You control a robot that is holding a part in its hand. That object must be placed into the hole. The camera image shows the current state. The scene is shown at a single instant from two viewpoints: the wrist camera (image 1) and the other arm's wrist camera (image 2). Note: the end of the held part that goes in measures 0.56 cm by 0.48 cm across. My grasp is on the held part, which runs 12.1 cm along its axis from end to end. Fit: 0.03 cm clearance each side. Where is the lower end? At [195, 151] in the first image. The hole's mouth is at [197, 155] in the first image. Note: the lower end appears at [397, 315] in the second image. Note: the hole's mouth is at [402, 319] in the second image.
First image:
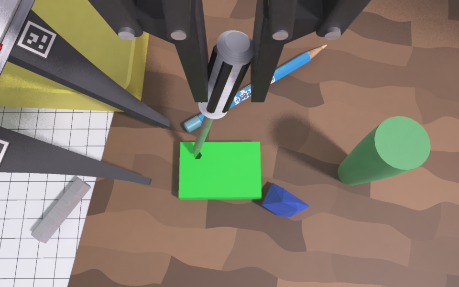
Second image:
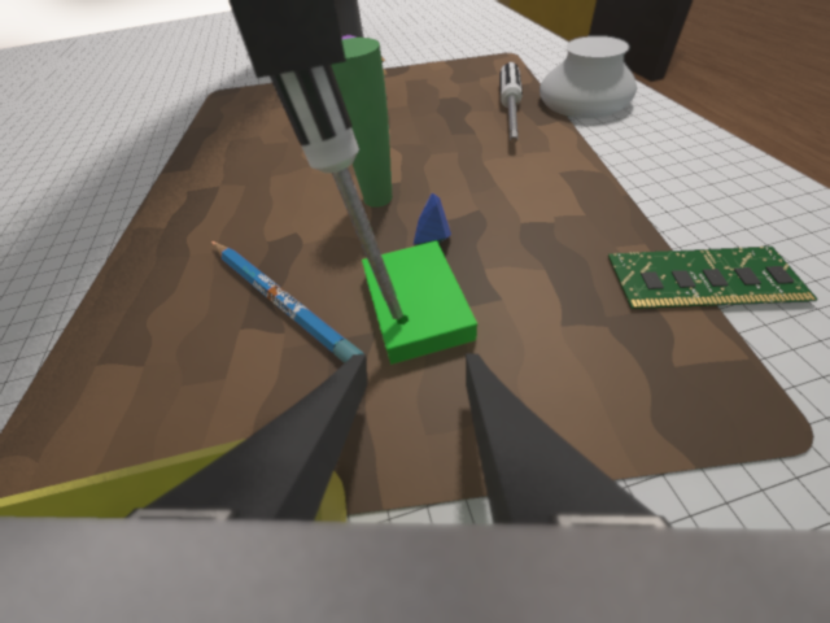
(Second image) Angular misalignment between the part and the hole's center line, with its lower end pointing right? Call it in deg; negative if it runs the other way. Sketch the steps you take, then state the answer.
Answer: Lower end at [397, 315]
50 mm back along its center line: [354, 207]
If it were straight, that would be at [378, 217]
The difference has a component of 23.0 px left
At about 3.05 px/mm, that's 23.0 / 3.05 = 7.5 mm
Its tail end leans asin(7.5 / 50) = 9° that way, so its lower end points right
Answer: +9
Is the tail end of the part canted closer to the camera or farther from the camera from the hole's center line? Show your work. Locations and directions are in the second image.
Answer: Lower end at [397, 315]
50 mm back along its center line: [354, 207]
If it were straight, that would be at [378, 217]
The difference has a component of 18.6 px farther from the camera
At about 1.81 px/mm, that's 18.6 / 1.81 = 10.3 mm
Its tail end leans asin(10.3 / 50) = 12° that way, so its lower end points closer to the camera
Answer: farther
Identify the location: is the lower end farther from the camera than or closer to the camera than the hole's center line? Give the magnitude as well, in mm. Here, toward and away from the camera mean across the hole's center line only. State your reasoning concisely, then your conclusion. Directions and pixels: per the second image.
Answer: The second image: lower end at [397, 315], hole at [402, 319]
The first image: lower end at [195, 151], hole at [197, 155]
Let g be the gap along the axis, d the offset away from the second image's camera, and s the offset to the right in the second image
s ≈ -1.6 mm
In the second image it looks 2.0 mm out along the axis: 0.63 g + 0.78 d + 0.01 s = 2.0
In the first image it looks -0.2 mm across the axis (right is positive): 0.9 d - 0.44 s = -0.2
Solving: g = 4.4 mm, d = -1.0 mm
Answer: 1.0 mm closer
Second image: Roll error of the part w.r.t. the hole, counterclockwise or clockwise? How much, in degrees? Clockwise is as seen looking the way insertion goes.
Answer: Unclear from this view: probably between 25 degrees clockwise and 5 degrees counterclockwise. A closer look or another angle would help.
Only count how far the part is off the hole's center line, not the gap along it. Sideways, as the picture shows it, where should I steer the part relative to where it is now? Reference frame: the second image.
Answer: Further right
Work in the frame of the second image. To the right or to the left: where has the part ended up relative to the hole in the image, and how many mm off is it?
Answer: To the left, 1.6 mm
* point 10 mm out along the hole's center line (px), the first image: [196, 152]
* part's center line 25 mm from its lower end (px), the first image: [201, 137]
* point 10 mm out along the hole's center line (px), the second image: [399, 304]
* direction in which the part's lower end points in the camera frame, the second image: [0.26, 0.74, 0.62]
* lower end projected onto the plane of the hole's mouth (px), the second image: [399, 322]
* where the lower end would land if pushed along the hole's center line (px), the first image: [196, 153]
